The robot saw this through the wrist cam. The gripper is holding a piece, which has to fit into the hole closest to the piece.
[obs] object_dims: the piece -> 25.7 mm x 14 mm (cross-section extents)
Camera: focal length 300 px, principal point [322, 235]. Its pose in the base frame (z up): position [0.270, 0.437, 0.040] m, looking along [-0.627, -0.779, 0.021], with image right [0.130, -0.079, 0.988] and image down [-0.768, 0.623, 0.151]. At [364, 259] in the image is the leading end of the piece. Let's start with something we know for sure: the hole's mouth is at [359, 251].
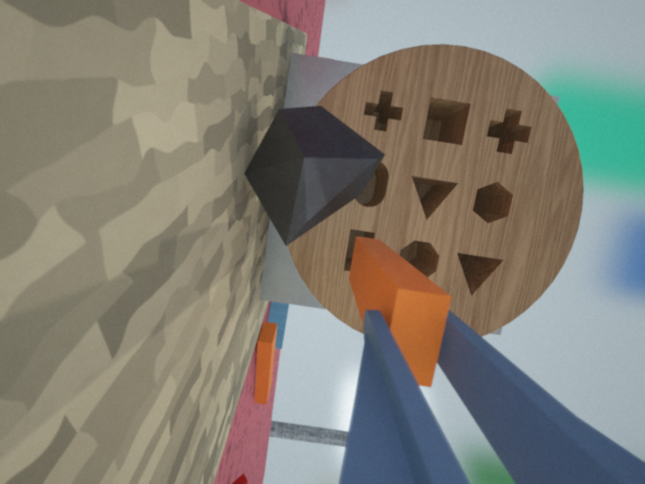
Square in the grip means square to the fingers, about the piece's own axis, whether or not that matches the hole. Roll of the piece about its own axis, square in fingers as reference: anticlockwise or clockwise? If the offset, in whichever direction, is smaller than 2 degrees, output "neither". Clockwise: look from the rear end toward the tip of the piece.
clockwise

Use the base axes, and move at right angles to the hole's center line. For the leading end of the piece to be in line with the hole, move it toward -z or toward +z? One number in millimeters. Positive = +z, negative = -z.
+0.1

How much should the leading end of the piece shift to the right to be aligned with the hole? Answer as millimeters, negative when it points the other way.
+0.1

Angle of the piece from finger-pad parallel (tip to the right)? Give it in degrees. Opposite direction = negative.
0

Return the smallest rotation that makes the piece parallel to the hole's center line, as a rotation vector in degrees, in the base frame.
[0, 0, 0]

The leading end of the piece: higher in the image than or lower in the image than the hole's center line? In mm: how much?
higher, 0.2 mm

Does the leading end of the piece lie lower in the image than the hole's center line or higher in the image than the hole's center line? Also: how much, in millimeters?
higher, 0.2 mm

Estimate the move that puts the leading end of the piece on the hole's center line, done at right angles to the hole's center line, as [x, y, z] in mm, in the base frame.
[-0.1, 0.1, 0.1]
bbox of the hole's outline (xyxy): [343, 228, 375, 274]
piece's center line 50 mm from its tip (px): [380, 285]
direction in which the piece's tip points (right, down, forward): [0.00, -0.14, 0.99]
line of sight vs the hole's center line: 13 degrees

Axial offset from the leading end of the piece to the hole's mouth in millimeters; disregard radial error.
Hard to tell when looking along the axis: about 10 to 31 mm. A look from the side would help.
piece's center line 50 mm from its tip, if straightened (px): [380, 285]
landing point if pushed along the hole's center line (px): [359, 251]
